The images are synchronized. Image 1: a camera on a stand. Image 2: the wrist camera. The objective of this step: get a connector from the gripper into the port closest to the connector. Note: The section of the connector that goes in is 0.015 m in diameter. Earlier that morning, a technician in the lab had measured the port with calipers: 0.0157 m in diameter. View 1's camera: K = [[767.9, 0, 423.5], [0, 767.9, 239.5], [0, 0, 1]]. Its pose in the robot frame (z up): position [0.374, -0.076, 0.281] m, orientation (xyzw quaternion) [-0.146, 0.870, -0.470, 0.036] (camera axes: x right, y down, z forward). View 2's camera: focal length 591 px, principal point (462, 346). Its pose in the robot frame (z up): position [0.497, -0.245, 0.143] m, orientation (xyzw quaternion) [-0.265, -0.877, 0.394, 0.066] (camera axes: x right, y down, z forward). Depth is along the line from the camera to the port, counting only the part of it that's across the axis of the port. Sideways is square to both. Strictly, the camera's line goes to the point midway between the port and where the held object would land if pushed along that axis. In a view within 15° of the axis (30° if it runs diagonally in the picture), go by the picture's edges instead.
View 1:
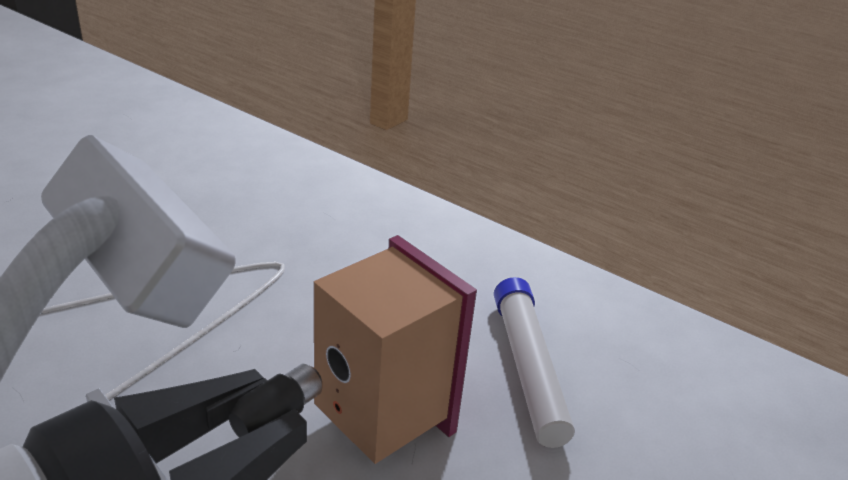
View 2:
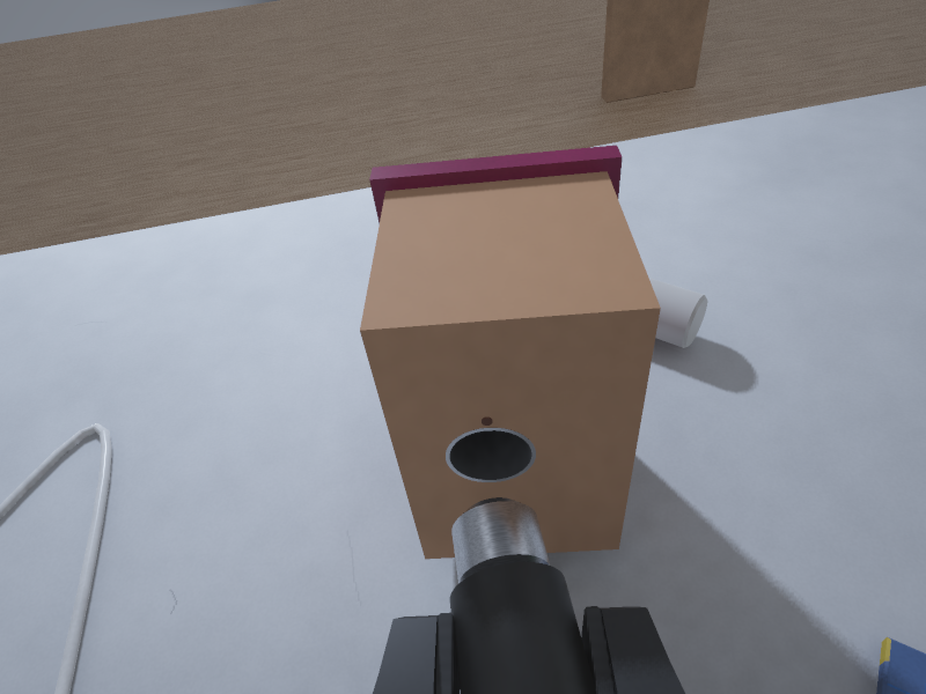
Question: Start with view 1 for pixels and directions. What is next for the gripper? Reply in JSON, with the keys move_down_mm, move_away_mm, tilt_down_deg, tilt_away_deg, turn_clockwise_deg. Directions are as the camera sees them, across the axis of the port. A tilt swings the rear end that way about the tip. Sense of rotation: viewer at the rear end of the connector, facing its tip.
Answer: {"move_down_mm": 0.2, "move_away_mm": 0.0, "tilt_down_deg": -5, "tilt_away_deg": 5, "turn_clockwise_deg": 0}
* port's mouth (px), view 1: (338, 364)
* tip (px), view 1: (313, 376)
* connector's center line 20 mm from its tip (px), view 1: (277, 401)
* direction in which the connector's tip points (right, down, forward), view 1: [0.64, -0.38, 0.67]
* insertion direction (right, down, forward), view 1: [0.74, -0.33, 0.59]
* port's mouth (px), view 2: (490, 456)
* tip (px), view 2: (492, 515)
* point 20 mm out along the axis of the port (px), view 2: (495, 554)
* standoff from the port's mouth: 13 mm
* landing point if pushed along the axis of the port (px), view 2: (489, 455)
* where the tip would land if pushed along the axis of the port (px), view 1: (338, 364)
